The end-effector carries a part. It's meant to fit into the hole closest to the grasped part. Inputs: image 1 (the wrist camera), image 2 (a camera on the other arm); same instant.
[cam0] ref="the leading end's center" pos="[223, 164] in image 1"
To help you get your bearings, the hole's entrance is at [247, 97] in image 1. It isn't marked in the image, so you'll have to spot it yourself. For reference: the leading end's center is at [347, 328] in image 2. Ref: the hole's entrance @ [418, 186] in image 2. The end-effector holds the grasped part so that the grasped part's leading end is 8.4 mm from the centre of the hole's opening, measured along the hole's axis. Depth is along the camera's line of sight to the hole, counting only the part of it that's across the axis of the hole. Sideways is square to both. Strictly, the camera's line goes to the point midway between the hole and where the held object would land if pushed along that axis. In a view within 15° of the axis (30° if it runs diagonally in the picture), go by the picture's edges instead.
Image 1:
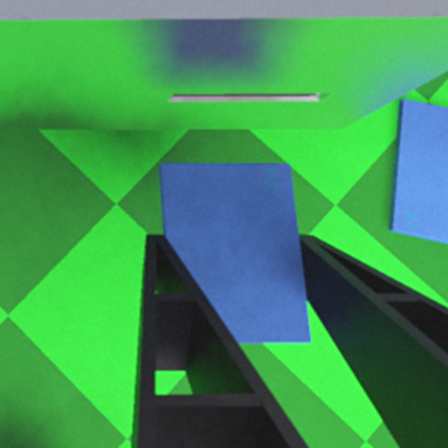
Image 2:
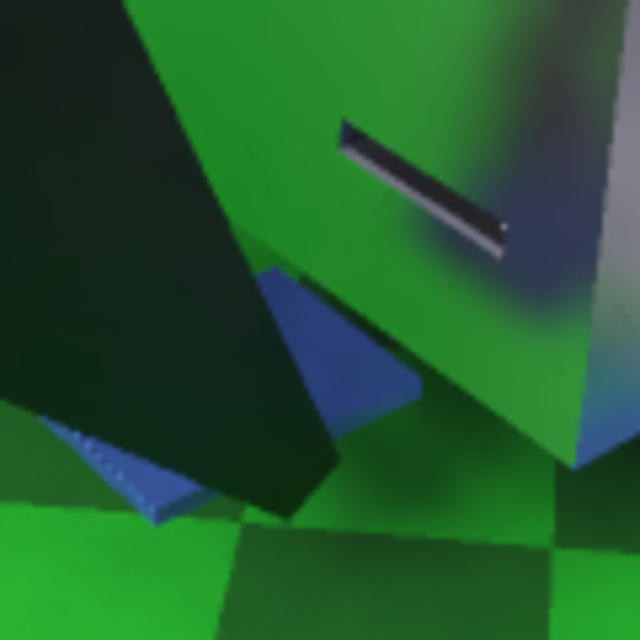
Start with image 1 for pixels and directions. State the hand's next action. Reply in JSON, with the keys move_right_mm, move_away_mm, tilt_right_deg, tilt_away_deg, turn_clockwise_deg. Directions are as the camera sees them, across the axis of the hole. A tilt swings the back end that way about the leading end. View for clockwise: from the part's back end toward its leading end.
{"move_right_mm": 5.1, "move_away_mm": -13.5, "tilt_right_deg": 0, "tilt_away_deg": 0, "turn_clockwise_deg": -2}
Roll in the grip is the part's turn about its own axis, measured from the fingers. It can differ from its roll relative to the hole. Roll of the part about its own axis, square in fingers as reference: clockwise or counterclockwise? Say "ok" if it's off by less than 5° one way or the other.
ok
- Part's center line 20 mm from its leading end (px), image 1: [234, 273]
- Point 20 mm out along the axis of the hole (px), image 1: [260, 214]
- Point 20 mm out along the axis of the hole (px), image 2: [263, 249]
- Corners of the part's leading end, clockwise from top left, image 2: [277, 265], [423, 379], [421, 395], [276, 281]
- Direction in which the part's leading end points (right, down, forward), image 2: [0.70, -0.23, 0.67]
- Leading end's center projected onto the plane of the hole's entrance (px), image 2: [408, 300]
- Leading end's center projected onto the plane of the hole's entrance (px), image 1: [219, 121]
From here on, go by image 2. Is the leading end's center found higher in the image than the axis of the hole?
No
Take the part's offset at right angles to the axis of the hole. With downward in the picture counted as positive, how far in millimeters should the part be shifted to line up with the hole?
-11 mm
